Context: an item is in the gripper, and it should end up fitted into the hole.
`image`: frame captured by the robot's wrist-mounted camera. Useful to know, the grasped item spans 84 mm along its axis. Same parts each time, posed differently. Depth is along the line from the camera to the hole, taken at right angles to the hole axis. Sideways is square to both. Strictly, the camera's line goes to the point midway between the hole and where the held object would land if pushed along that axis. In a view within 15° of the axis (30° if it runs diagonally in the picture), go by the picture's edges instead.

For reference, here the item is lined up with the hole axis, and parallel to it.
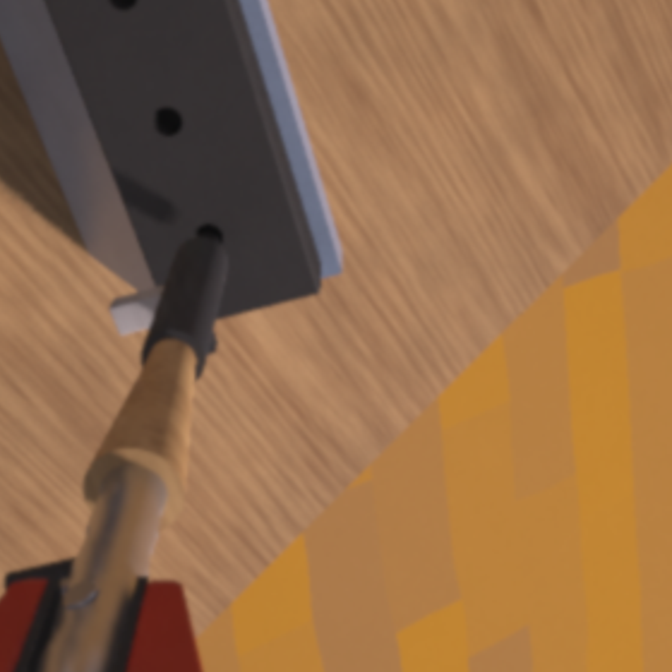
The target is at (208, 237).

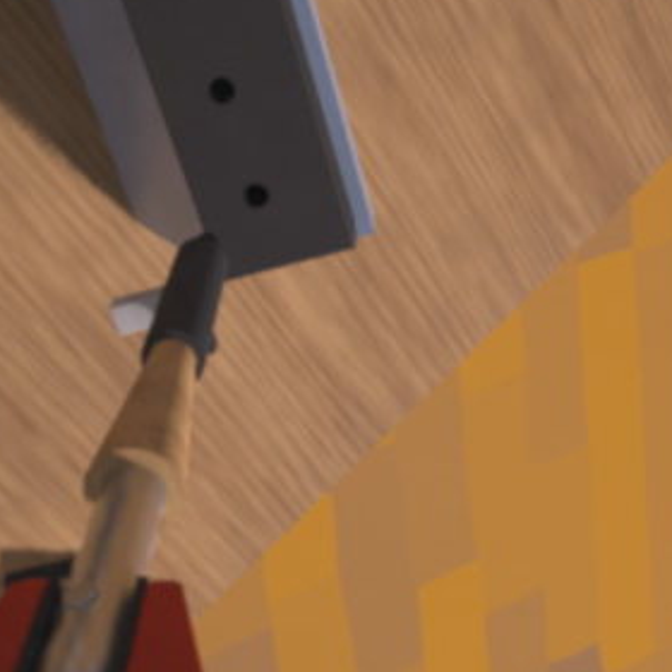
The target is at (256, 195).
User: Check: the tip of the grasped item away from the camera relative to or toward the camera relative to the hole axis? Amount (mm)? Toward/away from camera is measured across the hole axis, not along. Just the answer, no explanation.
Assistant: away, 1.7 mm
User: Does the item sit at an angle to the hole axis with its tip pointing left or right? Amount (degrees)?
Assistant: left, 1°

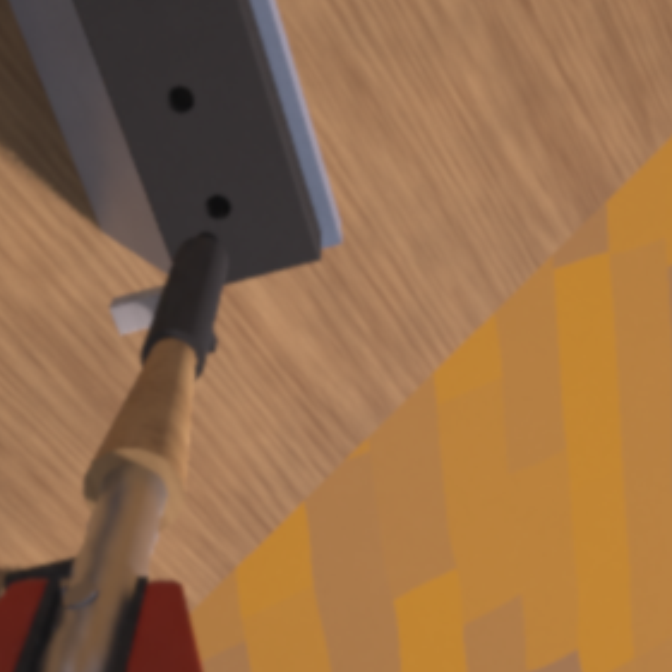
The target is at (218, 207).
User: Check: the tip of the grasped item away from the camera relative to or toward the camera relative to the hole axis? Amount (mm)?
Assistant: toward, 0.2 mm
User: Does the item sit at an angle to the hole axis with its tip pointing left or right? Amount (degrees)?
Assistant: 0°

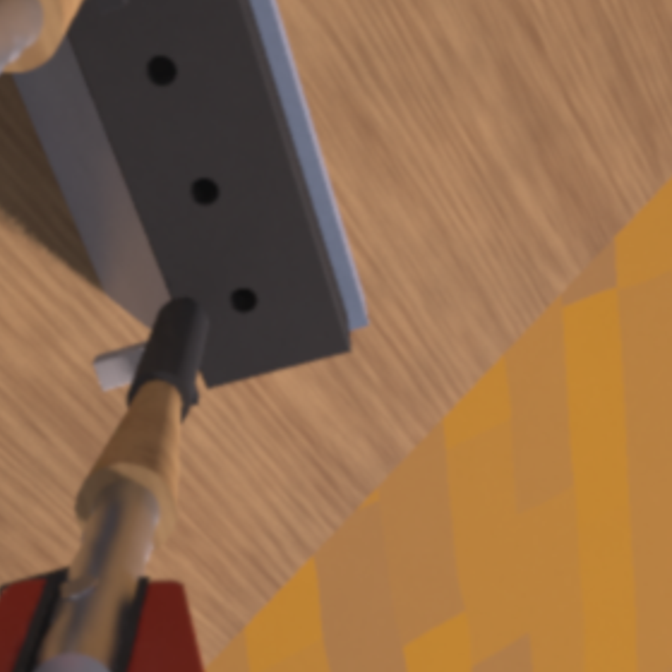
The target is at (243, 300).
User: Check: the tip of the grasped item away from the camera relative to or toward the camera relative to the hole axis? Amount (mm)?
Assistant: away, 1.7 mm

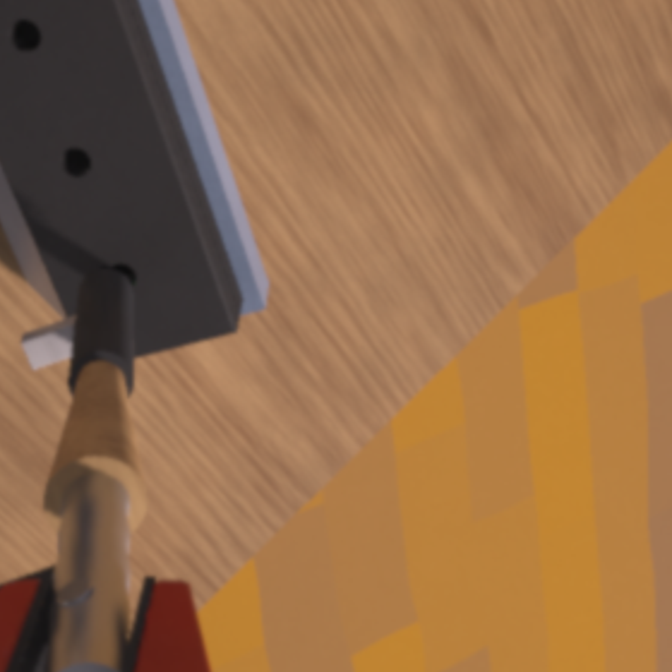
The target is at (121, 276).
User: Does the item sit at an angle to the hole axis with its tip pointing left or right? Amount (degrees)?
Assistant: left, 8°

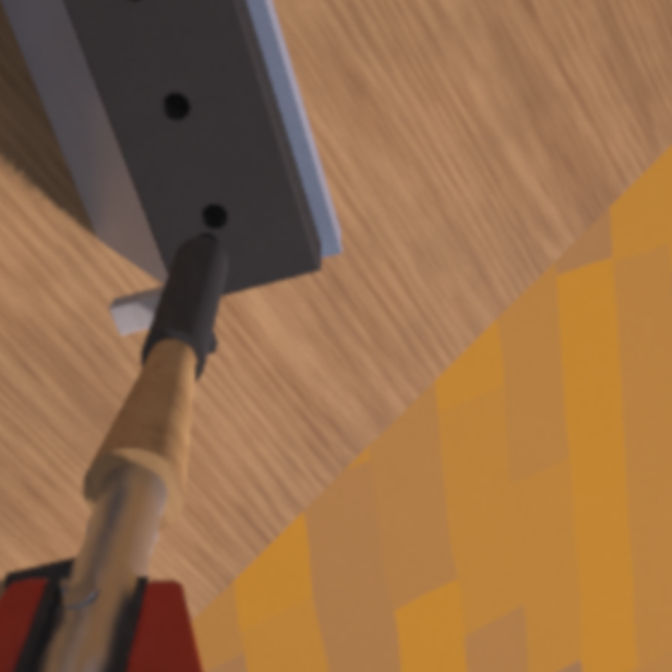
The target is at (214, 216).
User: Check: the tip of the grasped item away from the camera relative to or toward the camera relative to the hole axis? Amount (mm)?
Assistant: 0.0 mm
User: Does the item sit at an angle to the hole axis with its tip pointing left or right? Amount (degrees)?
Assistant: 0°

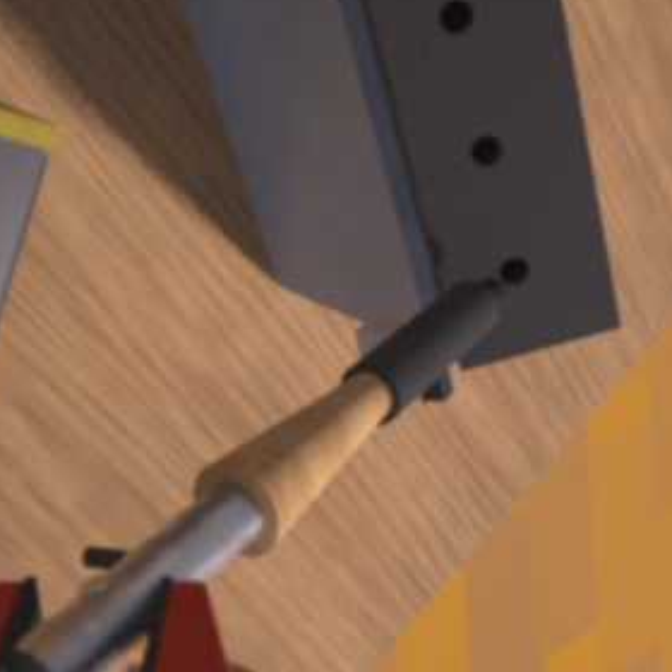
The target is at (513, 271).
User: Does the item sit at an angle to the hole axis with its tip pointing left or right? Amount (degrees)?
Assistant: right, 28°

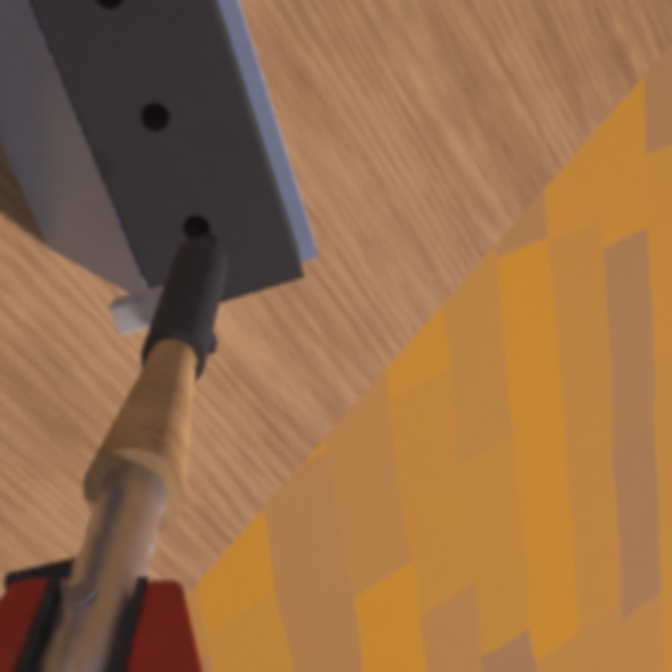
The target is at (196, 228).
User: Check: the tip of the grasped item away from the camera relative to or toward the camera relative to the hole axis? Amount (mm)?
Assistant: toward, 0.4 mm
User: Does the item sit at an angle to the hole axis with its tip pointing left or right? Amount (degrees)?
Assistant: right, 7°
